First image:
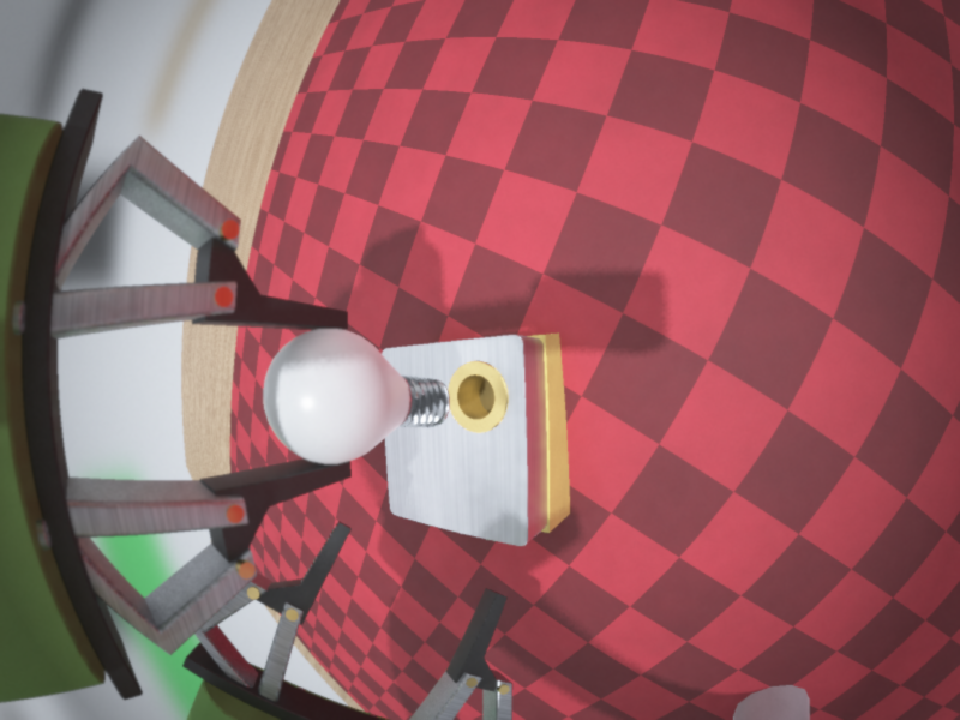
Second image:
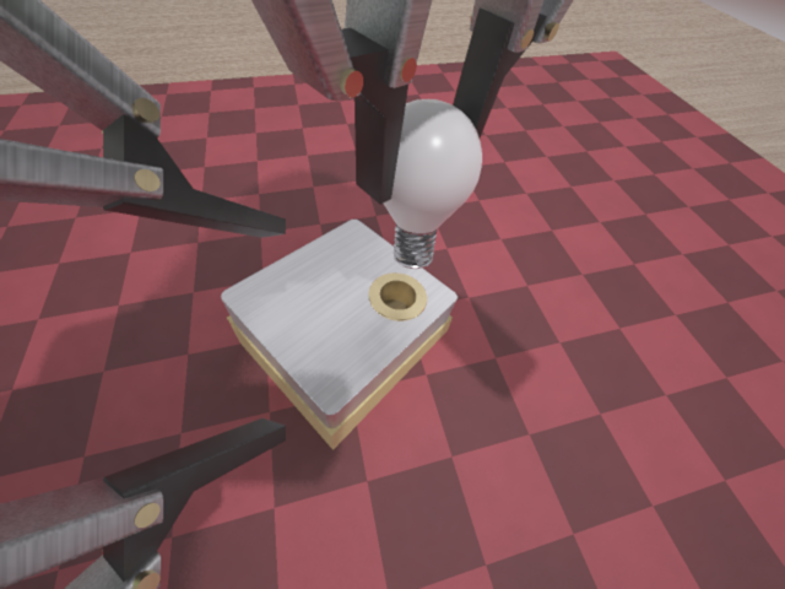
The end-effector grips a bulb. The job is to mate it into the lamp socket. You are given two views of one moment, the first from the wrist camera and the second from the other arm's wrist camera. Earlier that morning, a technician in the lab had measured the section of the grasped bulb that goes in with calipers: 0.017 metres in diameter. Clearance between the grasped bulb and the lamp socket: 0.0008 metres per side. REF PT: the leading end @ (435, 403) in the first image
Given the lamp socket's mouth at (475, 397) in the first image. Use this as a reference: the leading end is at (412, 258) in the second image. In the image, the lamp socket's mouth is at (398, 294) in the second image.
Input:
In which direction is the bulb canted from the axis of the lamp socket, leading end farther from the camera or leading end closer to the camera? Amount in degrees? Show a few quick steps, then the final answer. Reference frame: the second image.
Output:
If it were straight, the bulb would be seen about 45° from end-on
It's seen about 56° from end-on
Its tail end leans 56 - 45 = 11° farther from the camera, so its leading end points closer to the camera
Answer: 11° closer
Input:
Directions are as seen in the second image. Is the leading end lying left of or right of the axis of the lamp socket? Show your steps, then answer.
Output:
Leading end at (412, 258), lamp socket at (398, 294)
Gap along the axis ≈ 29.2 mm
Pushed straight in, it lands at (402, 298)
Its miss has a component of 5.1 px right
Scale that way ≈ 2.01 px/mm
Offset = 5.1 / 2.01 = 2.5 mm
Answer: Right
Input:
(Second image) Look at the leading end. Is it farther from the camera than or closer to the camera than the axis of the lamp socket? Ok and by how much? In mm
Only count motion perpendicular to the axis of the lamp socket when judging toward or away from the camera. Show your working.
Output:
The second image: leading end at (412, 258), lamp socket at (398, 294)
The first image: leading end at (435, 403), lamp socket at (475, 397)
Let g be the gap along the axis, d the offset away from the second image's camera, and s the offset to the right in the second image
s ≈ 2.6 mm
In the second image it looks 16.5 mm out along the axis: 0.61 g + 0.79 d - 0.01 s = 16.5
In the first image it looks 0.5 mm across the axis (down is positive): -0.9 d - 0.44 s = 0.5
Solving: g = 29.5 mm, d = -1.8 mm
Answer: 1.8 mm closer
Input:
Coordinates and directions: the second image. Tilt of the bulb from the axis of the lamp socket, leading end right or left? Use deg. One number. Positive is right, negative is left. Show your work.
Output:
Leading end at (412, 258)
50 mm back along its center line: (428, 129)
If it were straight, that would be at (440, 143)
The difference has a component of 14.4 px left
At about 3.21 px/mm, that's 14.4 / 3.21 = 4.5 mm
Its tail end leans asin(4.5 / 50) = 5° that way, so its leading end points right
Answer: 5
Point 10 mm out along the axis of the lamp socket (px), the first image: (460, 398)
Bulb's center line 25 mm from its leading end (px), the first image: (371, 399)
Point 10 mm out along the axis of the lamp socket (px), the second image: (401, 282)
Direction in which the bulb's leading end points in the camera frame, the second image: [-0.07, 0.75, 0.65]
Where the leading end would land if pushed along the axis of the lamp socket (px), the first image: (481, 397)
